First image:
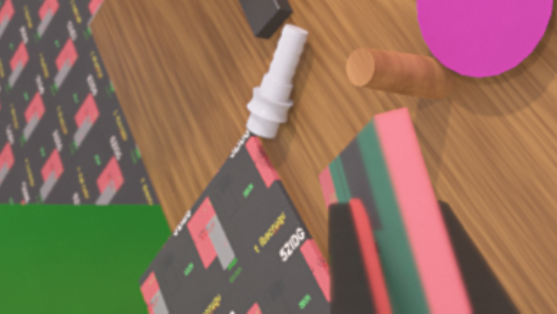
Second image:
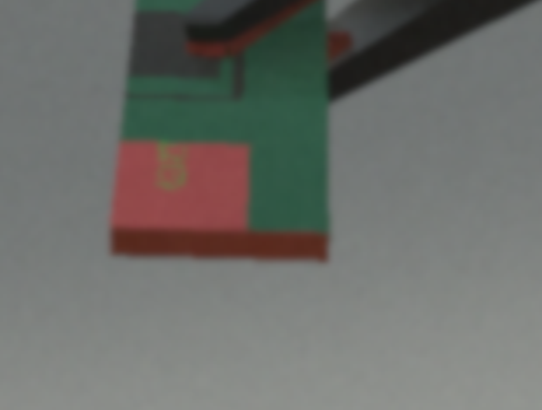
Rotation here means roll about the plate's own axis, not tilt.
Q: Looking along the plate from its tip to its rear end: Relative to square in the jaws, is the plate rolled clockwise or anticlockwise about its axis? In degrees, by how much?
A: 13° clockwise
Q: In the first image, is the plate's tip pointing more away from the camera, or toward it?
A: away
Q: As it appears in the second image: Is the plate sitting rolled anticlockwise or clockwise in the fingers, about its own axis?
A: clockwise
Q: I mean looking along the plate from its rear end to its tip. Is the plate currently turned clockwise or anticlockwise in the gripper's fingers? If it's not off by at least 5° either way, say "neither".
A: anticlockwise
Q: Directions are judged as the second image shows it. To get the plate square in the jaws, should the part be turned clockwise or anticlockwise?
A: anticlockwise
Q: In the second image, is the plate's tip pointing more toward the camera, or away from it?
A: toward
